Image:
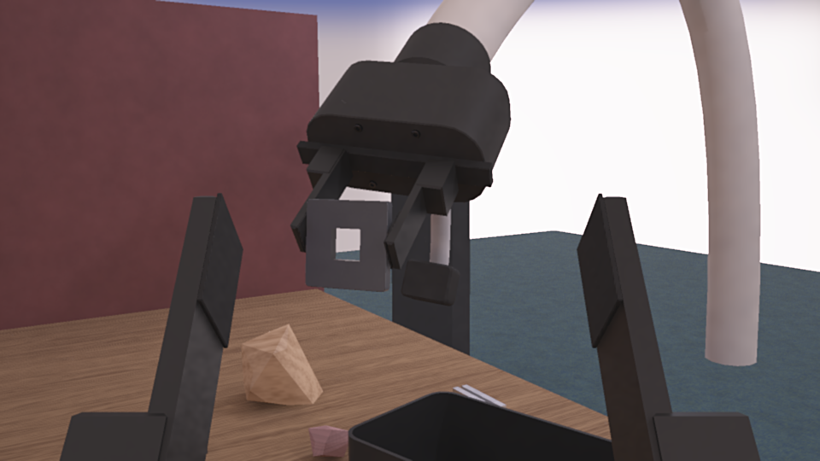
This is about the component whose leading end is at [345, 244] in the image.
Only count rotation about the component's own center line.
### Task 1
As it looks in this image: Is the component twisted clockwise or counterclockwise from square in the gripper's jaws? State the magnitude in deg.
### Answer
6.0° counterclockwise

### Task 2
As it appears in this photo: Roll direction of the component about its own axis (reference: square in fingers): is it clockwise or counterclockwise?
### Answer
Counterclockwise
